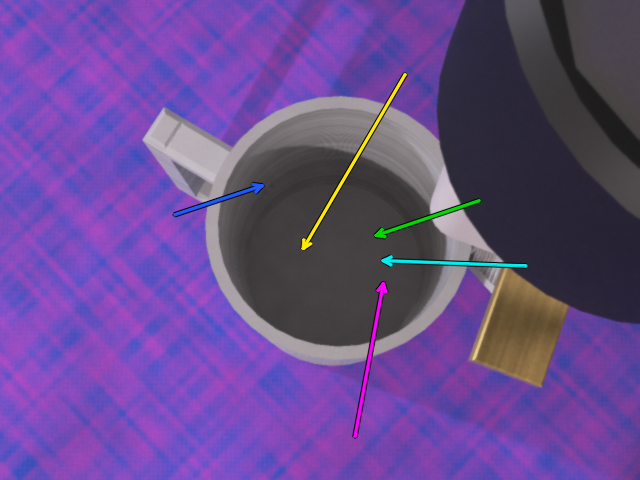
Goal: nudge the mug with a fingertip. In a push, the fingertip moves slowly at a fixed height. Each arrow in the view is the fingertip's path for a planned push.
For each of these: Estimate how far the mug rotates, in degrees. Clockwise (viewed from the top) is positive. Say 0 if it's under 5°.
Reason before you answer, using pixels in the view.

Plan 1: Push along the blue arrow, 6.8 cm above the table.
Center of mass: (319, 244)
Path: (174, 214) to (261, 185)
Looking along the push, its line passes 2.0 cm left of the center of mass.
Pushing on the left turns it clockwise.
Answer: 20
